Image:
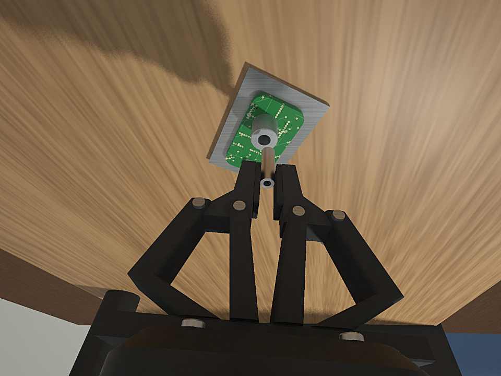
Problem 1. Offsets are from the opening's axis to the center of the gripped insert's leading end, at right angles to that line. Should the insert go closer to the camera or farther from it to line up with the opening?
Farther

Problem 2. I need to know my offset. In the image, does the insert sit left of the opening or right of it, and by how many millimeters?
Right of it, 2.4 mm

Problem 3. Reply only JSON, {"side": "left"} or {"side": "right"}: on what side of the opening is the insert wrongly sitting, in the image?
{"side": "right"}

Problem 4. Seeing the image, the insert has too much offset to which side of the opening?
The right
